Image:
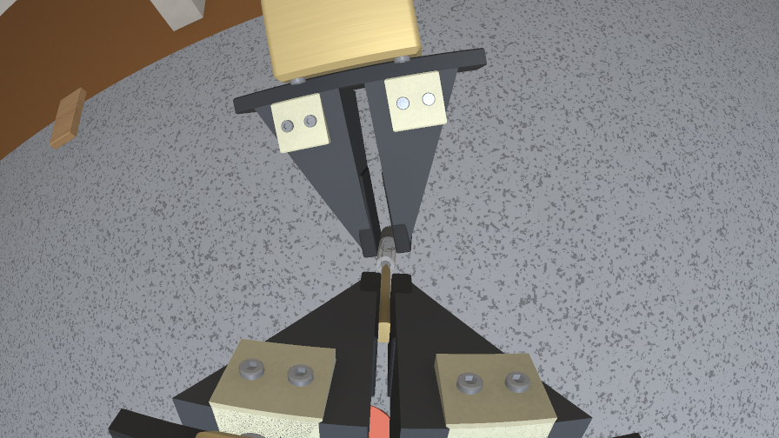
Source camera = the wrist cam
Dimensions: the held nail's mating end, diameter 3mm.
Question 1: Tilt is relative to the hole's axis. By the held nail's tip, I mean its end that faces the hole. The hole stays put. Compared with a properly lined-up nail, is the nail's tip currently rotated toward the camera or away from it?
The tip is rotated 5.6° away from the camera.
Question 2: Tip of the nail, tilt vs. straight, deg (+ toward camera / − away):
-5.6°
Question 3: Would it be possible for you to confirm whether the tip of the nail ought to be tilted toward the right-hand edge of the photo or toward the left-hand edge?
It ought to be tilted toward the right-hand edge.
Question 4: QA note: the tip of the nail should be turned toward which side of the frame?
Right
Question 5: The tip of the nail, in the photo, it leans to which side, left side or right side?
left
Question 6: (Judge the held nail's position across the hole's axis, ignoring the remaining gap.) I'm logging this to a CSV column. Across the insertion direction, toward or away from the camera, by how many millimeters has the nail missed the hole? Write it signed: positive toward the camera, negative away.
1.3
